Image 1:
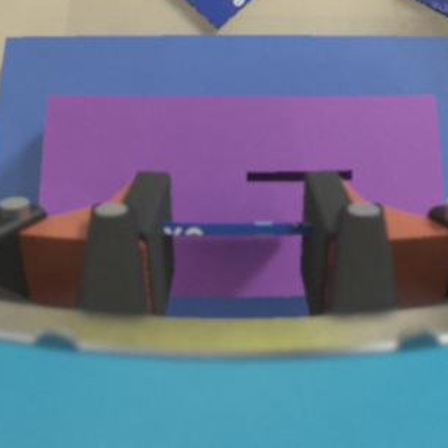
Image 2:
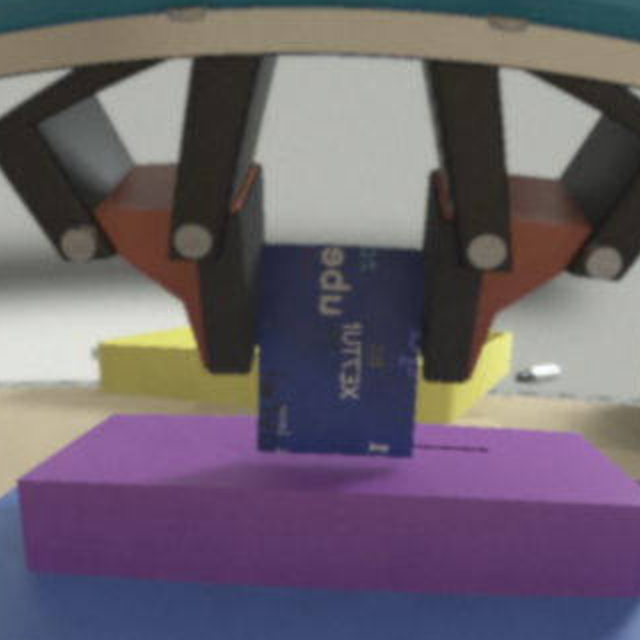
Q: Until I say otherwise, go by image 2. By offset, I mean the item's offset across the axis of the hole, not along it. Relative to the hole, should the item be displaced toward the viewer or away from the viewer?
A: Away from the viewer
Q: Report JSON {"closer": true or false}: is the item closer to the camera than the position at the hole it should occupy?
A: {"closer": true}
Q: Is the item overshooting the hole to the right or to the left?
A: left
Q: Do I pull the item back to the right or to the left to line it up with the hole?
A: right
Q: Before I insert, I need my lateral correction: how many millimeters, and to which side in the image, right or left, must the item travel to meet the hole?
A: 13.6 mm, right
